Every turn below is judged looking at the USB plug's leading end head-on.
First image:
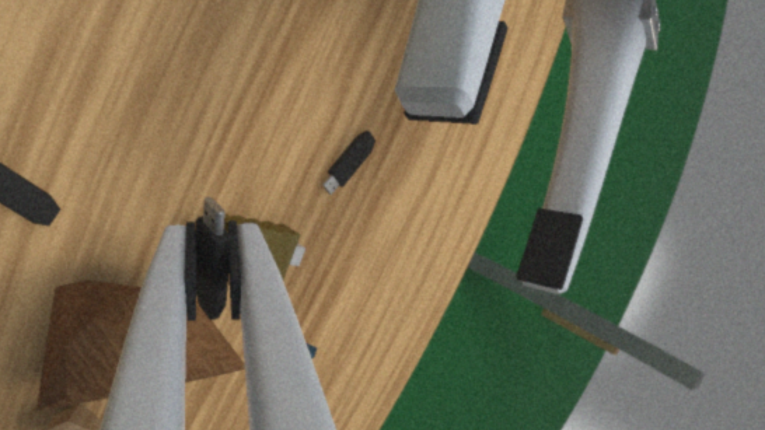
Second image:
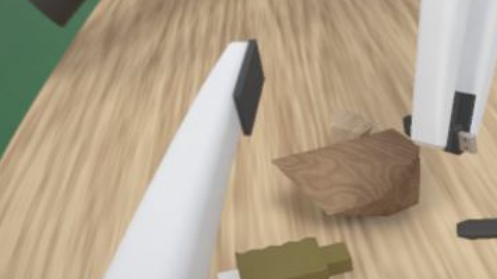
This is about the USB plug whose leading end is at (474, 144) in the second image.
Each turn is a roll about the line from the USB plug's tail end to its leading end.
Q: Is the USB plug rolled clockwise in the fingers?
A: No
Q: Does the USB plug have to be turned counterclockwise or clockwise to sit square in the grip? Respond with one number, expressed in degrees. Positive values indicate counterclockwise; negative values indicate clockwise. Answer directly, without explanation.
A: -28
